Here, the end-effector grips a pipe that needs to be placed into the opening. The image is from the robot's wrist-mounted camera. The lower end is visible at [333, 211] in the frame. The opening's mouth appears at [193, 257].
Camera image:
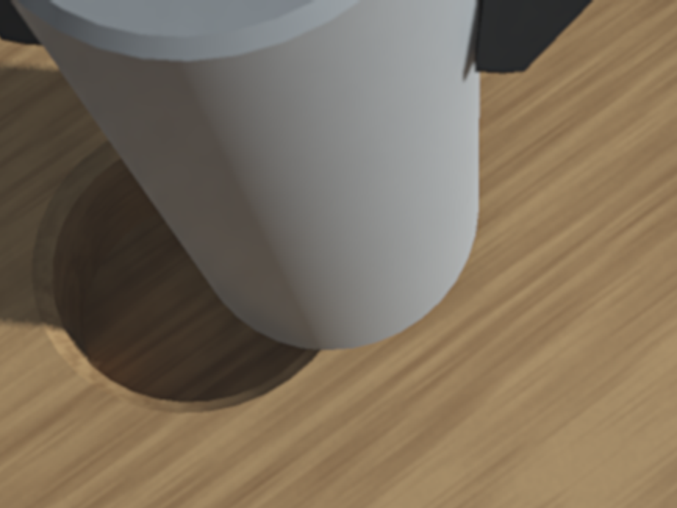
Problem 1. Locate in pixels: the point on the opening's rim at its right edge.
[338, 227]
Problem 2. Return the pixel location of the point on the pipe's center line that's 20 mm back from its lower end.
[311, 141]
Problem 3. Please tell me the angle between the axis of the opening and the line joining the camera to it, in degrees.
26.8
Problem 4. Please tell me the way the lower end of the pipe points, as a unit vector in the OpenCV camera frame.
[0.16, 0.15, 0.97]
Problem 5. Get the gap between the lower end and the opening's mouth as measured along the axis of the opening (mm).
3
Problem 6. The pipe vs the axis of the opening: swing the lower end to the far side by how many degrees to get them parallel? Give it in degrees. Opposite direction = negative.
-5.9
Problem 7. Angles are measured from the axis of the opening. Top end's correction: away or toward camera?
away
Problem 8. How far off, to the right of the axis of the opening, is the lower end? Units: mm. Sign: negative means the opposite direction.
+17
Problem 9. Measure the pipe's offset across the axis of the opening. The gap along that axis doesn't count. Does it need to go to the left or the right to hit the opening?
left
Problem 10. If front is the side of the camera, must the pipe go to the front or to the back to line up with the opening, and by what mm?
To the front, 1 mm.
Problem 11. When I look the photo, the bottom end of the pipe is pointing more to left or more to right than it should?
right
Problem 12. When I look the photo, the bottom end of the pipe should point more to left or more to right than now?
left
